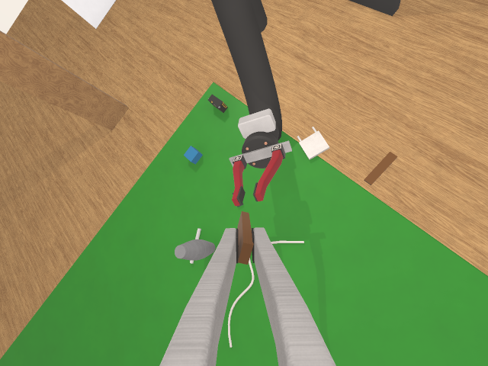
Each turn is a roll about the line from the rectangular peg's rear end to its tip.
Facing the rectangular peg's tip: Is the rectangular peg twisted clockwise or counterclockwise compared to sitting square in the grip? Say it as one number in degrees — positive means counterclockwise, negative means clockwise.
15
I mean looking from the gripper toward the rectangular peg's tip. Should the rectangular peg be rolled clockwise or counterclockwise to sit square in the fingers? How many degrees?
Counterclockwise, 15°
